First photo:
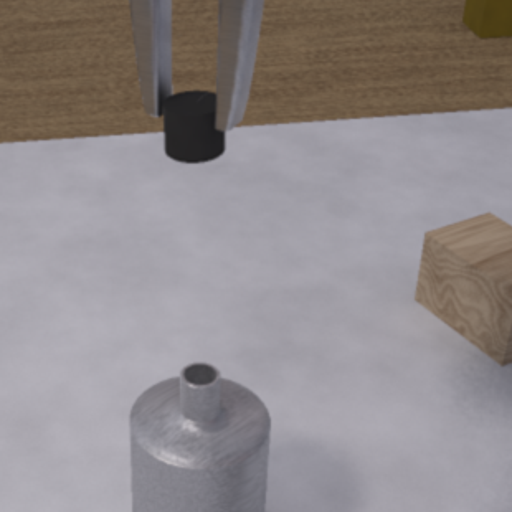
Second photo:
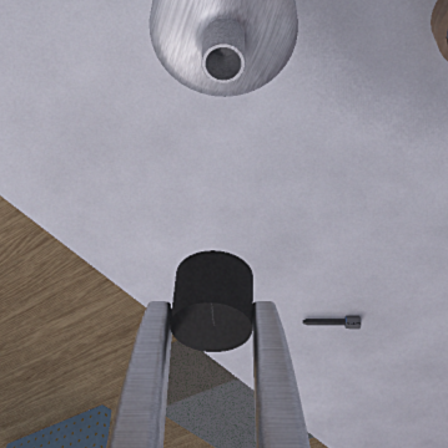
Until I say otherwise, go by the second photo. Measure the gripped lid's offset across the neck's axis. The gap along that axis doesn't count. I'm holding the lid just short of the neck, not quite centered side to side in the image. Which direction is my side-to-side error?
Leftward.
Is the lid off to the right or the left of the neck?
It's off to the left.
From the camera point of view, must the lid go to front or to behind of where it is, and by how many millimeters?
To front, 3.0 mm
